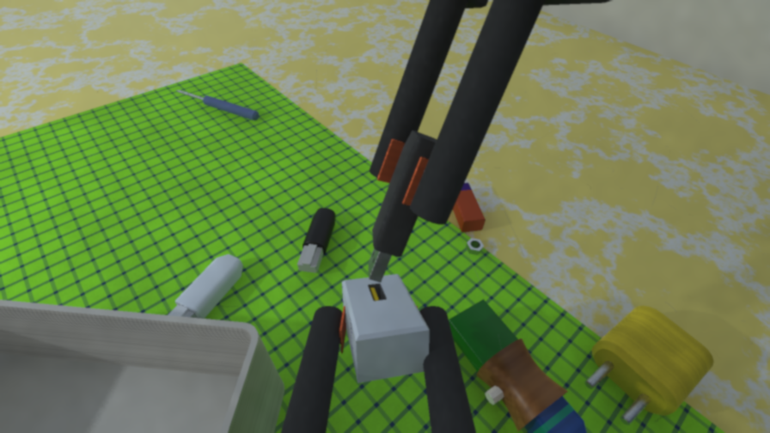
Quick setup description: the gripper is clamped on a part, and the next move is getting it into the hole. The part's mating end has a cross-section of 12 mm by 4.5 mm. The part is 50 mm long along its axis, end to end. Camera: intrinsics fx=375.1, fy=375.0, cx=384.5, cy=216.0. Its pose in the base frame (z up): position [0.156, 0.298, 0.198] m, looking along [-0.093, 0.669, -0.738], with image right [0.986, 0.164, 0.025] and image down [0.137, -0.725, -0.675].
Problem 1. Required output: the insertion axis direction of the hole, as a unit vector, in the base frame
[0.11, -0.47, -0.88]

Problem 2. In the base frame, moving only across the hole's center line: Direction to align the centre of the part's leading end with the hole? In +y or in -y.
+y

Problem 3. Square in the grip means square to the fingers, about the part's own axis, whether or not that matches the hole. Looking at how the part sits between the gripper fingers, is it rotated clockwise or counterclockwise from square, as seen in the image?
Clockwise

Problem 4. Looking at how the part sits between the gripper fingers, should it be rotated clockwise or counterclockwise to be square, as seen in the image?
Counterclockwise

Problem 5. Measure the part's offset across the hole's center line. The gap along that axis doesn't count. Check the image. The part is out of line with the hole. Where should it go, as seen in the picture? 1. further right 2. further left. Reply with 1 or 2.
1

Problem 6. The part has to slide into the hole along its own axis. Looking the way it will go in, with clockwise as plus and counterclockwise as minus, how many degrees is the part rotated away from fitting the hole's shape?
+9.3°

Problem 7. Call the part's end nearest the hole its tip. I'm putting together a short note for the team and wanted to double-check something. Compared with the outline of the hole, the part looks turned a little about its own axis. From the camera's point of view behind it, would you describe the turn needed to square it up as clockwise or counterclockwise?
Counterclockwise

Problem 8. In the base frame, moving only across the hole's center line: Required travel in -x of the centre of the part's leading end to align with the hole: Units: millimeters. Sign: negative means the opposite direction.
0.5

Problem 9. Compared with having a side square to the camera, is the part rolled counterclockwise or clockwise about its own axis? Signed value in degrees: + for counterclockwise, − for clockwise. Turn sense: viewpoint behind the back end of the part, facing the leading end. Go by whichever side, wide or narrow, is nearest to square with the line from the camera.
11.7

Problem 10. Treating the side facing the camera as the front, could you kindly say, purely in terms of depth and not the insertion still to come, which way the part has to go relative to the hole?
Toward the back

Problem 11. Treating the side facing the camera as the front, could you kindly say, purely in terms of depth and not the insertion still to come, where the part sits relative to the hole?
In front of it

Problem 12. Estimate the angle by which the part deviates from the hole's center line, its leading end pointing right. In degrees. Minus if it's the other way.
-20.8

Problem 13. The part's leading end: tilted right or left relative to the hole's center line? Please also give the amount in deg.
20.8° left
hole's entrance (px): (376, 291)
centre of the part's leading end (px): (374, 272)
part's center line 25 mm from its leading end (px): (399, 209)
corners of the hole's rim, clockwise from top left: (367, 284), (380, 283), (387, 299), (373, 301)
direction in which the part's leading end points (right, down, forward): [-0.34, 0.89, 0.30]
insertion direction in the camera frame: [0.01, 0.95, 0.32]
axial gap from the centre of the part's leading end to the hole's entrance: 12.3 mm
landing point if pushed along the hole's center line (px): (374, 303)
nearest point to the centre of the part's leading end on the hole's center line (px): (376, 262)
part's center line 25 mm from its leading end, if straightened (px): (372, 205)
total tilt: 20.9°
